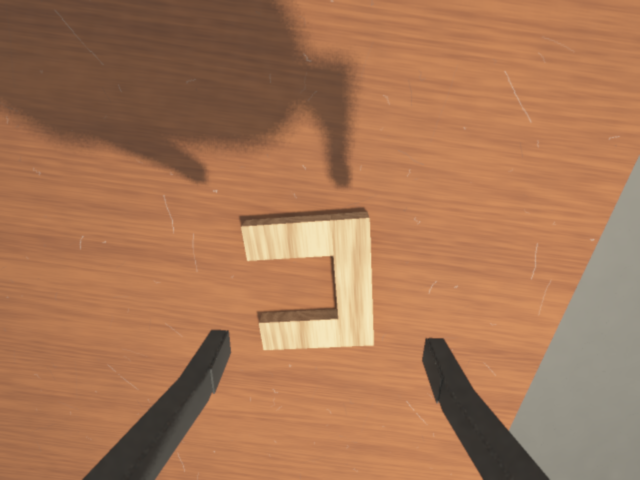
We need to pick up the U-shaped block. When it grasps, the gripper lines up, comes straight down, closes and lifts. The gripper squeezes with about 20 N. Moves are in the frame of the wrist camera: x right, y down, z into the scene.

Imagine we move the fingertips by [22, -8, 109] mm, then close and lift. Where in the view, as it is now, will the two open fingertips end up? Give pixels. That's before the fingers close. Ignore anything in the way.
[307, 280] and [407, 284]

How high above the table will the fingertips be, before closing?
10 mm

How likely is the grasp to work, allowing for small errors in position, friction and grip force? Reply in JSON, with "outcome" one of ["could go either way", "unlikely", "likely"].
{"outcome": "could go either way"}

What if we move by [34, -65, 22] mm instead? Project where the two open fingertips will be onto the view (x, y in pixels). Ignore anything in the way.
[328, 163] and [491, 167]

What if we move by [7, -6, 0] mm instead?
[251, 324] and [445, 332]

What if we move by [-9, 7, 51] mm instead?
[238, 326] and [372, 331]

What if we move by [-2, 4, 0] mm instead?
[224, 352] and [417, 360]
